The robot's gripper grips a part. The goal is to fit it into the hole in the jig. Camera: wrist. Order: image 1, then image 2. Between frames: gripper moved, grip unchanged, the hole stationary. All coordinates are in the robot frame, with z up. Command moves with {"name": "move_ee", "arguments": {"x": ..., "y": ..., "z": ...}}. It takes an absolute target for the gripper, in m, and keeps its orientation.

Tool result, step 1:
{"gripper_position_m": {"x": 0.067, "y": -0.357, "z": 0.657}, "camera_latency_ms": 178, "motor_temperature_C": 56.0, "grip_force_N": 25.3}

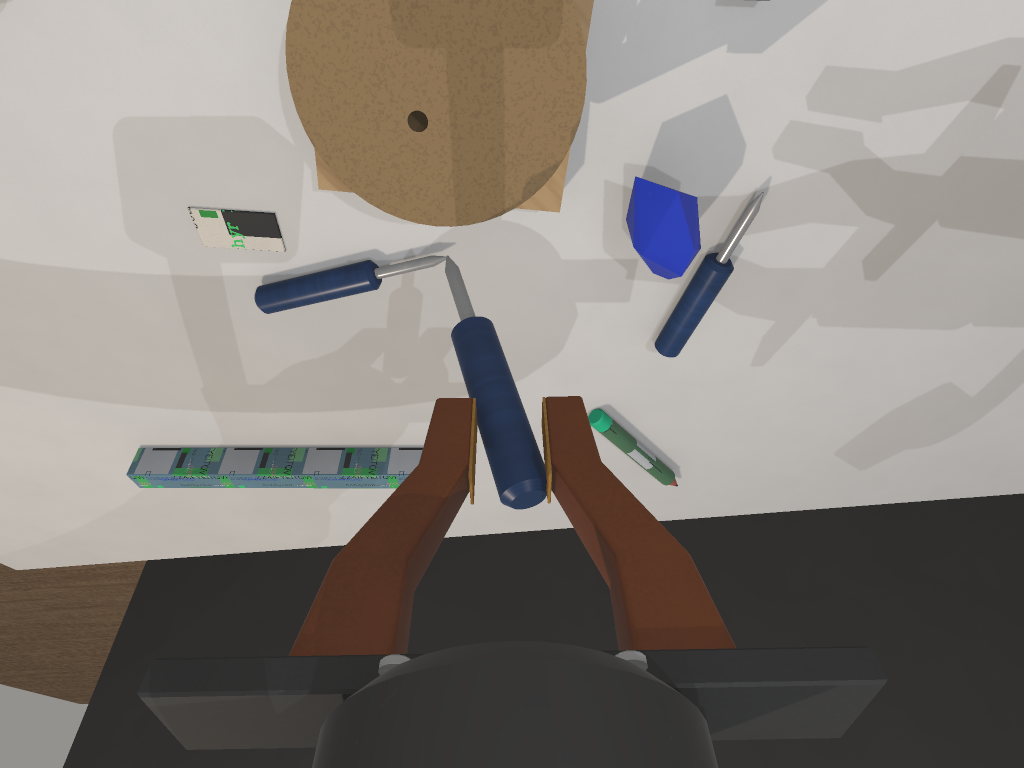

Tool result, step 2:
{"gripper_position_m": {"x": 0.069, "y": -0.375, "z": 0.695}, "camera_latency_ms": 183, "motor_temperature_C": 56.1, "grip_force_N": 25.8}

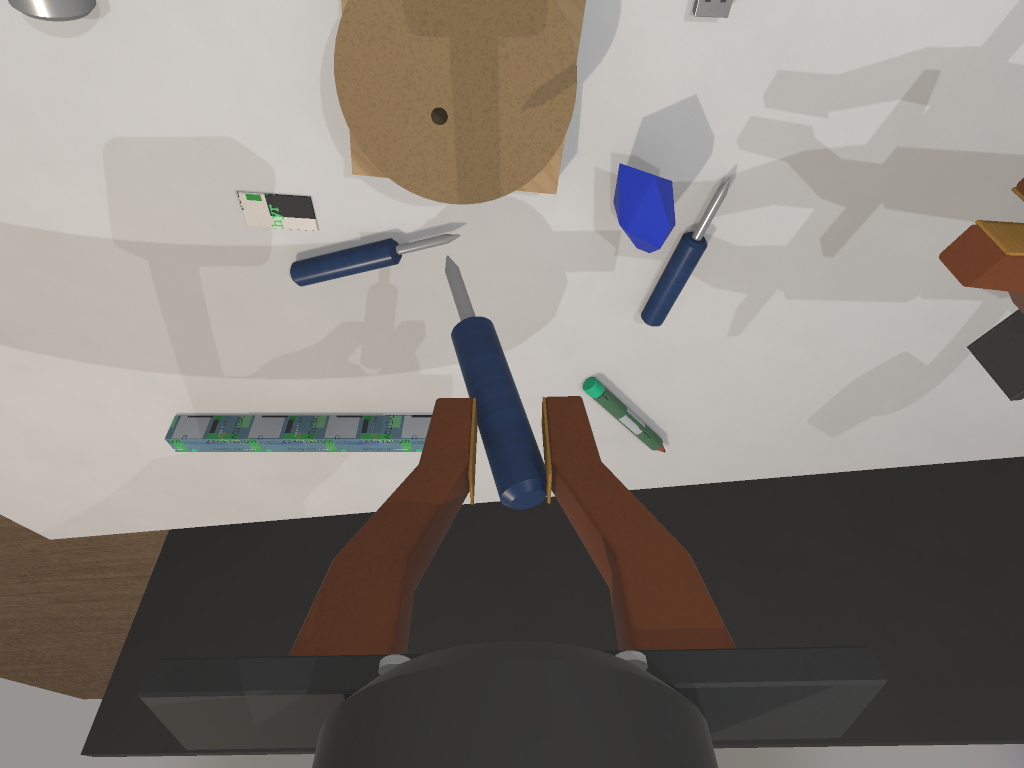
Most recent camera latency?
183 ms
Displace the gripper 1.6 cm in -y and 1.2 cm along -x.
{"name": "move_ee", "arguments": {"x": 0.057, "y": -0.391, "z": 0.695}}
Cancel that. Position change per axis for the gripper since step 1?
{"x": 0.002, "y": -0.018, "z": 0.038}
